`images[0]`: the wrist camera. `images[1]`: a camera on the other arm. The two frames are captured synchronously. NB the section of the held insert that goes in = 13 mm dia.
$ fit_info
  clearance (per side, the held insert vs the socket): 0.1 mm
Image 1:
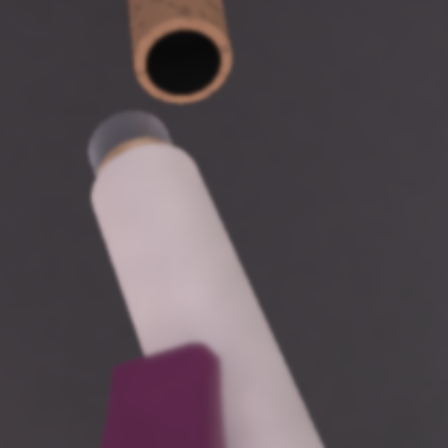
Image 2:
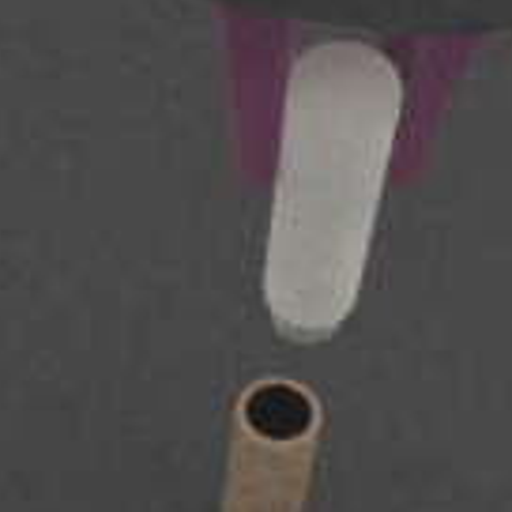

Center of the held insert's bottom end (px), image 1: (127,144)
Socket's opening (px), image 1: (183,63)
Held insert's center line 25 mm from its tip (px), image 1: (171,254)
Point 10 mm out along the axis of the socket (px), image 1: (188,103)
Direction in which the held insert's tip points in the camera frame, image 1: [-0.30, -0.81, 0.51]
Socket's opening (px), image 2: (278,411)
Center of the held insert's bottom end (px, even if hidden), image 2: (305,314)
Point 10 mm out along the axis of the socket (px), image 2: (283,382)
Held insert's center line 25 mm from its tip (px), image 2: (316,250)
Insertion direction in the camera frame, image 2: [-0.10, 0.64, 0.76]
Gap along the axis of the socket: 18.3 mm
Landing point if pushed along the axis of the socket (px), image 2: (295,370)
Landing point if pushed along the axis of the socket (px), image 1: (121,69)

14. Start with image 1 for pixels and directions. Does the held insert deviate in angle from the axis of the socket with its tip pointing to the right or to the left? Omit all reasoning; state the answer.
Left

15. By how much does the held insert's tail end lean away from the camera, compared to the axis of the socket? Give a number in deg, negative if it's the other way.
-1

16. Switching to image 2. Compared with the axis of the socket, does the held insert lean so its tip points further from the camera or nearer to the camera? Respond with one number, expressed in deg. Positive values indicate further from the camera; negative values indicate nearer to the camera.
+12

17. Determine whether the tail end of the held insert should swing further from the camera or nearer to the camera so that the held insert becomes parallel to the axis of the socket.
Further
